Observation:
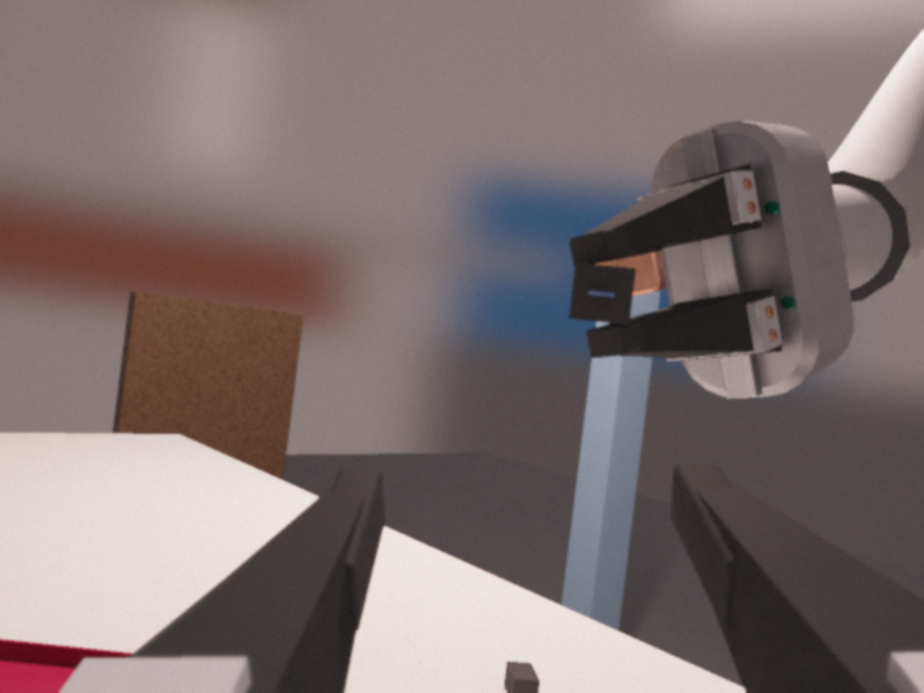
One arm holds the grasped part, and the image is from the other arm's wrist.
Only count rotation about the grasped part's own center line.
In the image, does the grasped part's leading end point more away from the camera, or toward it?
Toward
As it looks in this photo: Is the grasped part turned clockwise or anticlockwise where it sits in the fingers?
Clockwise
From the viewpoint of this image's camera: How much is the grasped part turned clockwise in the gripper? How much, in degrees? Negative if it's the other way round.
+17
